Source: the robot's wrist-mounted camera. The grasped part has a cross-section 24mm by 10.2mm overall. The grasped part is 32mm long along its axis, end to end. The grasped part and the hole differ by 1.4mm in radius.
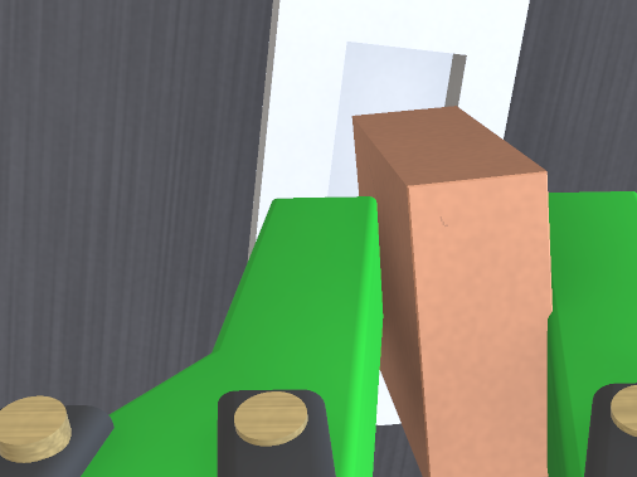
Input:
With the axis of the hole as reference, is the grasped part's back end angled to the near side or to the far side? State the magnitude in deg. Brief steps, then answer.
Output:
If it were straight, the grasped part would be seen about 25° from end-on
It's seen about 17° from end-on
Its back end leans 25 - 17 = 8° to the near side, so its leading end points to the far side
Answer: 8 deg to the near side
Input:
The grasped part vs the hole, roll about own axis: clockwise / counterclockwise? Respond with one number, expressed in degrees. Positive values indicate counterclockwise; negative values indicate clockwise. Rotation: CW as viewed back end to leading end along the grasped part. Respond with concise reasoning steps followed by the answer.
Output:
Across its leading end, its midline runs from (362, 237) to (463, 225)
Matched to the hole, that would run from (362, 227) to (463, 235)
So it's rolled about 11° counterclockwise
Answer: 11
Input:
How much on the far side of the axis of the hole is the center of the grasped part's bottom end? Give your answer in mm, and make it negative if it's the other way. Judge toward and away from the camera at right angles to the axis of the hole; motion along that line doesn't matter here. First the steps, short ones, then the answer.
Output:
Leading end at (413, 231), hole at (390, 166)
Gap along the axis ≈ 17.2 mm
Pushed straight in, it lands at (391, 169)
Its miss has a component of 3.0 px to the far side
Scale that way ≈ 8.35 px/mm
Offset = 3.0 / 8.35 = 0.4 mm
Answer: 0.4
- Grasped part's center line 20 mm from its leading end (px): (453, 290)
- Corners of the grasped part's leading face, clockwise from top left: (351, 115), (456, 105), (470, 338), (372, 351)
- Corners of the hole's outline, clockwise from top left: (346, 41), (466, 55), (428, 278), (318, 270)
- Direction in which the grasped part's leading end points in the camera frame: [-0.20, -0.29, 0.94]
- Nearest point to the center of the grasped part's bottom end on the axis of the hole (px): (411, 228)
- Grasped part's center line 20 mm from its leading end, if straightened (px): (447, 327)
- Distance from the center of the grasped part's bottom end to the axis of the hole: 0.4 mm
